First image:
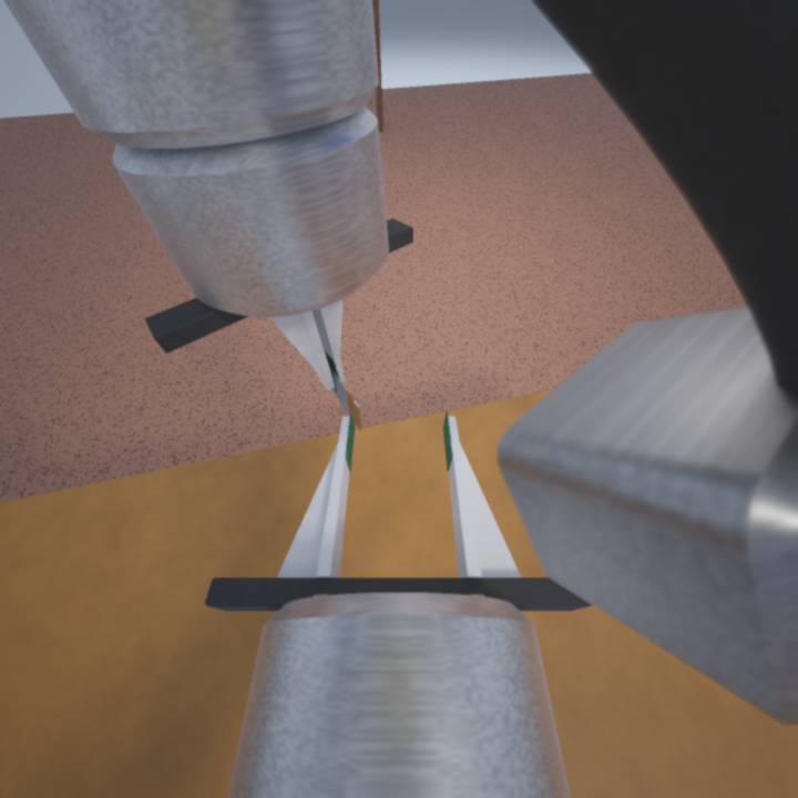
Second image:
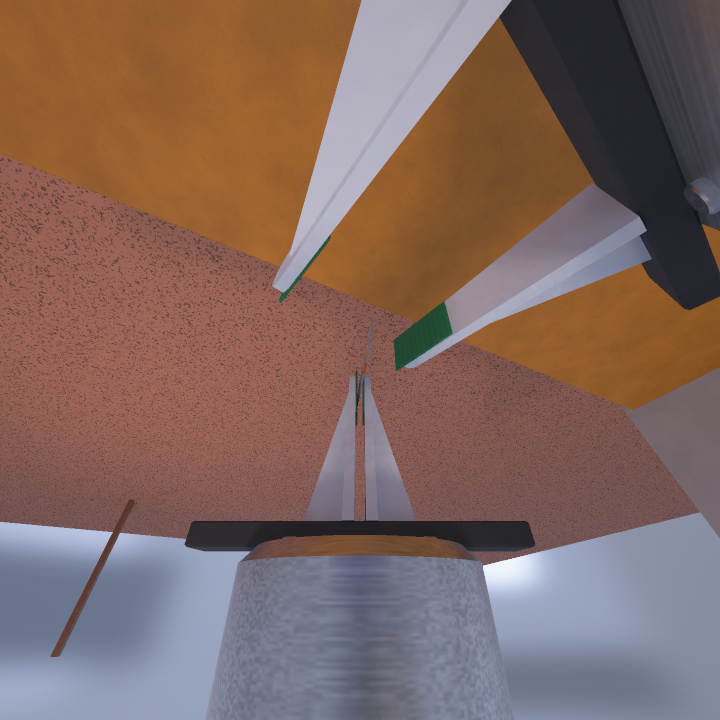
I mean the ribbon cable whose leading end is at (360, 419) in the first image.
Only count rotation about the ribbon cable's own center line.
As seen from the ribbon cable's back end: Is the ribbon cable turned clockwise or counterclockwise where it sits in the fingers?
counterclockwise

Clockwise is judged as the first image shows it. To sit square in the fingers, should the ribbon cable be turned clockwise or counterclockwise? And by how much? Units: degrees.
7° counterclockwise

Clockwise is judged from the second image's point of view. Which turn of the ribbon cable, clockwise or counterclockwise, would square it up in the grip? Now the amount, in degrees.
7° counterclockwise

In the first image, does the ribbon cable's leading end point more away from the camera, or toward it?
toward

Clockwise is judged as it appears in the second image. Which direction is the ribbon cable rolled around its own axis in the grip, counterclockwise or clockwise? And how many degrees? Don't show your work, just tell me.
7° clockwise
